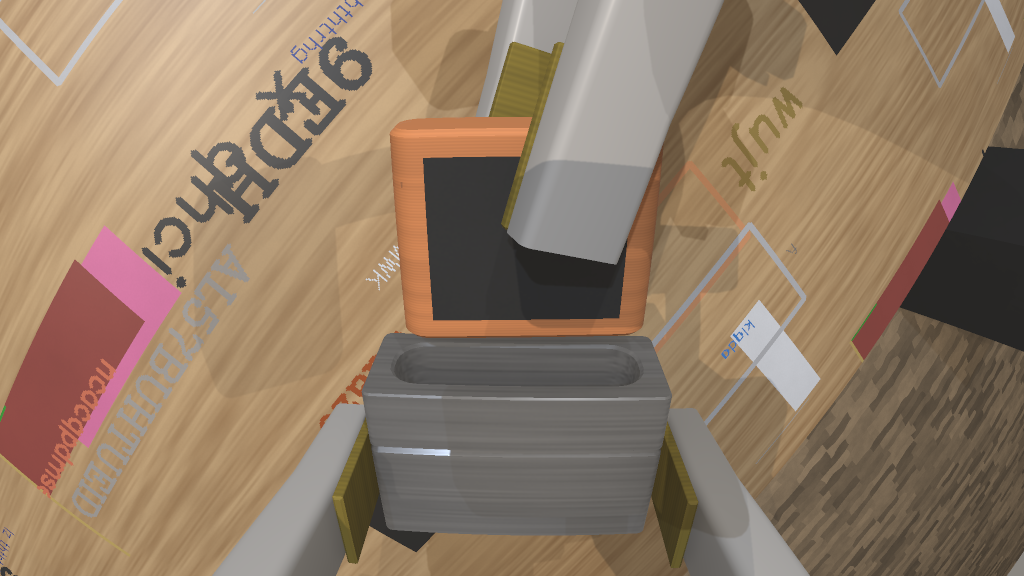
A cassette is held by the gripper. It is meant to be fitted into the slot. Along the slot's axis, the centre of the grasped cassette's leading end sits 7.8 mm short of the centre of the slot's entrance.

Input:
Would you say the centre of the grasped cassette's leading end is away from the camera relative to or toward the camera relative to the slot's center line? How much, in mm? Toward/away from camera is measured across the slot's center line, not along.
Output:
Away, 4.3 mm
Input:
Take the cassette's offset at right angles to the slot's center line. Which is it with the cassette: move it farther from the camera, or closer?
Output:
Move it closer to the camera, 4.3 mm.
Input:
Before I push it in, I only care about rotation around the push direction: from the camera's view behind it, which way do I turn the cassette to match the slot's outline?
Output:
Clockwise
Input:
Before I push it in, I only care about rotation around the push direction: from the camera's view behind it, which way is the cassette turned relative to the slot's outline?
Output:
Counterclockwise
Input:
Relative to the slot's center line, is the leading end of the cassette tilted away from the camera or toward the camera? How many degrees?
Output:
Away, 2.9°
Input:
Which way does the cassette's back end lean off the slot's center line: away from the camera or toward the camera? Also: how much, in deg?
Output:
Toward, 2.9°
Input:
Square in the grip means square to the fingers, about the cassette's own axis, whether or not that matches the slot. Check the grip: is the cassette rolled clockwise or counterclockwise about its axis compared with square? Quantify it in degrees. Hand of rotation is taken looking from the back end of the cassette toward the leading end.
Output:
Clockwise, 18.0°
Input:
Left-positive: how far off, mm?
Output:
-1.6 mm
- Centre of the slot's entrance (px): x=517, y=363
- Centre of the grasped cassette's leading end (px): x=525, y=323
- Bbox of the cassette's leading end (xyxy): [412, 309, 636, 337]
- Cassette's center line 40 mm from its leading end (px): x=527, y=141
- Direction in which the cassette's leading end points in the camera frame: [0.00, 0.88, 0.47]
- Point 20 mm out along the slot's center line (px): x=518, y=280
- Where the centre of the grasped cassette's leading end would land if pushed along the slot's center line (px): x=524, y=353
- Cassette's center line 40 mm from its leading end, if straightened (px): x=528, y=139
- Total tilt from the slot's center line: 3.0°
